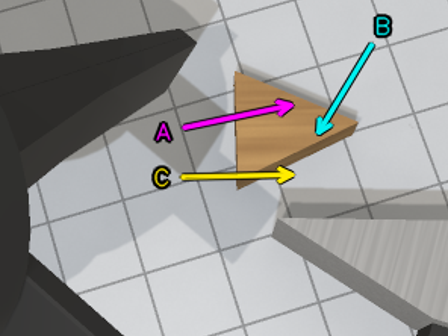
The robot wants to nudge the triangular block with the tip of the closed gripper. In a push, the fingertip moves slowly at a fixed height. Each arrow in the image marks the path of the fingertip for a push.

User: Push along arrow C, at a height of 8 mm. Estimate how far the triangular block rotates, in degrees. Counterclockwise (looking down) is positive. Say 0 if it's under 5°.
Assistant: 52
